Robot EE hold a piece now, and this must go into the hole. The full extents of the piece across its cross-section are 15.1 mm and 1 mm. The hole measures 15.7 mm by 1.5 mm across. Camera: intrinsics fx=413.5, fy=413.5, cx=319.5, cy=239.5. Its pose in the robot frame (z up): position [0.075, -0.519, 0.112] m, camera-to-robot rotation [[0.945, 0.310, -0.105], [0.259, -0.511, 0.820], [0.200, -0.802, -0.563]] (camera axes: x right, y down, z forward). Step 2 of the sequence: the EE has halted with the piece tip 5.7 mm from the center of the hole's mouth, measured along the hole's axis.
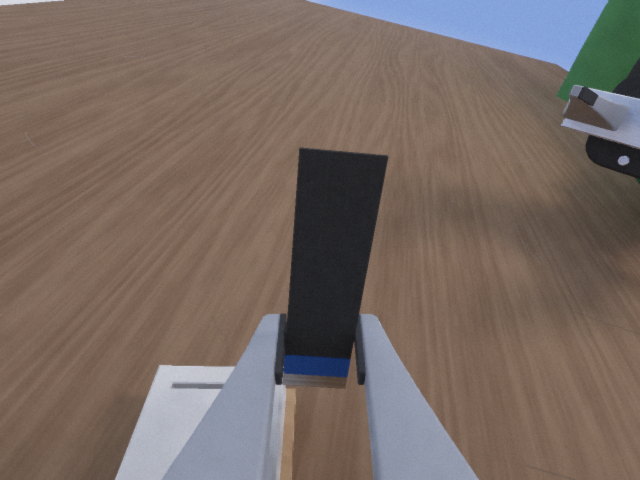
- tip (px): (314, 385)
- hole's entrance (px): (202, 385)
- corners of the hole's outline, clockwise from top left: (172, 382), (233, 383), (232, 388), (170, 387)
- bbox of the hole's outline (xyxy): [170, 382, 233, 388]
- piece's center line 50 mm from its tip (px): (338, 197)
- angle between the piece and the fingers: 95.4°
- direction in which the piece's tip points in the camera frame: [-0.09, 0.85, 0.51]
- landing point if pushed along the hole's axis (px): (313, 399)

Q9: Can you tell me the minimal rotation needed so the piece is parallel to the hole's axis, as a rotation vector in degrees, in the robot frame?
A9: [5, -3, 1]

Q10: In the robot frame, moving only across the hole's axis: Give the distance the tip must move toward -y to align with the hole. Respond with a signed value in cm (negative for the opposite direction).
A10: 0.40

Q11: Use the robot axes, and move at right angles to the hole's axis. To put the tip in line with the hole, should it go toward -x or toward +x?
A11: -x

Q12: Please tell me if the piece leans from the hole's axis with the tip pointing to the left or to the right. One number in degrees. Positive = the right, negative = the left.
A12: -4.8

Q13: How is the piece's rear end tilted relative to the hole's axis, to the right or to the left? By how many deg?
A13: right, 4.8°

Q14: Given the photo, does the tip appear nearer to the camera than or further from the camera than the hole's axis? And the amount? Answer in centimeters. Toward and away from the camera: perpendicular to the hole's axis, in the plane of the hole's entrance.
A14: nearer, 0.94 cm

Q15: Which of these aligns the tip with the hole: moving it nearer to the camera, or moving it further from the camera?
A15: further

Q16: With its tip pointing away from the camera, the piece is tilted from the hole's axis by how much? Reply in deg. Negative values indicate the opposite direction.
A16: -3.1

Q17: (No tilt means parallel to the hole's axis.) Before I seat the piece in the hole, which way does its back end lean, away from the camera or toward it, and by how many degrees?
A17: Away from the camera, by 3.1 degrees.

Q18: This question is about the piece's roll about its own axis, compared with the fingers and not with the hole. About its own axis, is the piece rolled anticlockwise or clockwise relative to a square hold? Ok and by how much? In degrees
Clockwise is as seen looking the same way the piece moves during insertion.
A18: anticlockwise, 0.3°

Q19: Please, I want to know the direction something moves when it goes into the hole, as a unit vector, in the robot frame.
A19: [0.17, 0.05, -0.98]
